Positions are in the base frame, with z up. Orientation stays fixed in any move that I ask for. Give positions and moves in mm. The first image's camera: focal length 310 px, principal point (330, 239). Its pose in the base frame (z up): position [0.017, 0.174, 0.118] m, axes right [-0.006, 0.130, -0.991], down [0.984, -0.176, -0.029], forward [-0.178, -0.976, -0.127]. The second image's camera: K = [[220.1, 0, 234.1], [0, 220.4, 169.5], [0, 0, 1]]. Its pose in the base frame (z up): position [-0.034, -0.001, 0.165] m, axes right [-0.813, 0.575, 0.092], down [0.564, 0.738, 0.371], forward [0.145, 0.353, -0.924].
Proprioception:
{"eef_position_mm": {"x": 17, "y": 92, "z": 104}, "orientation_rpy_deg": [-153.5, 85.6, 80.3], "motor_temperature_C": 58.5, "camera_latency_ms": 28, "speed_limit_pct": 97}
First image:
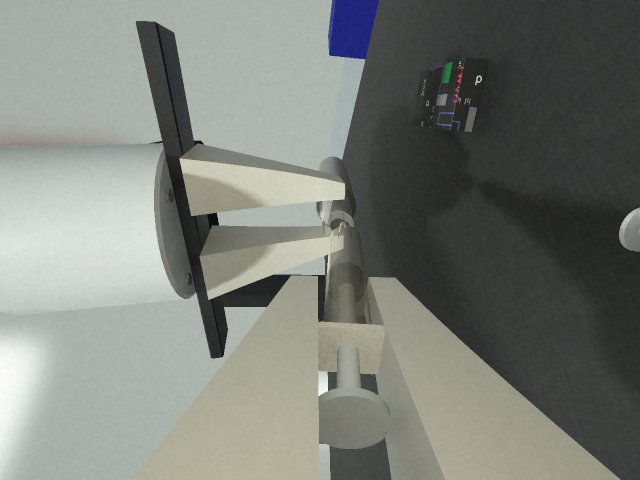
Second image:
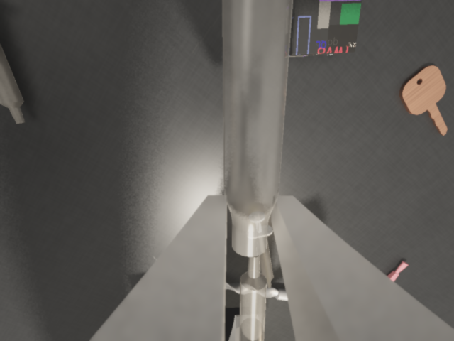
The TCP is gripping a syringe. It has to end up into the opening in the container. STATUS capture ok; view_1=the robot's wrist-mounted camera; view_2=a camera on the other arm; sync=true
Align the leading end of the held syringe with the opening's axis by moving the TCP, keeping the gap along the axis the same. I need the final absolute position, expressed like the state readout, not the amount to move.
{"x": 19, "y": 90, "z": 106}
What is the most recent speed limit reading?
97%
